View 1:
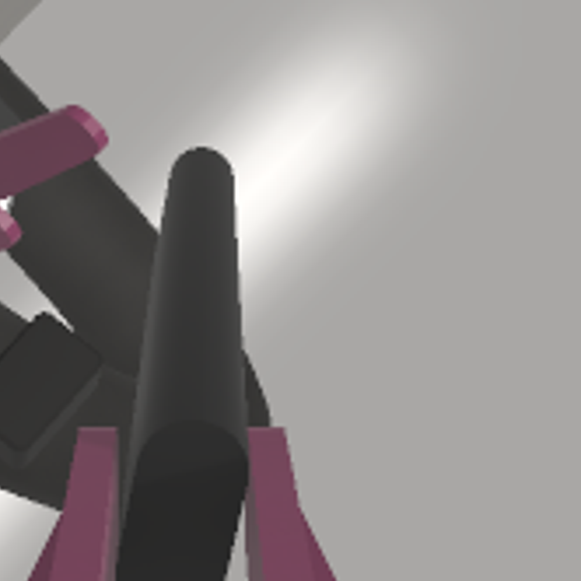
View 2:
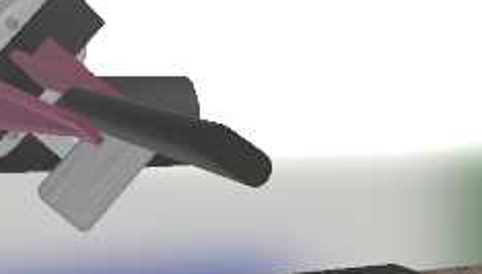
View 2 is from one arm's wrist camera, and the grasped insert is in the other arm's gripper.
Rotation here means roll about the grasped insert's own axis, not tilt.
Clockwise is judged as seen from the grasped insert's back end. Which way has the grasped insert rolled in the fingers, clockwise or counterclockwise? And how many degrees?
Clockwise, 10.9 degrees

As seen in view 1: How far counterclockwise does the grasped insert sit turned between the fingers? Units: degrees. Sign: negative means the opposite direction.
-10.9
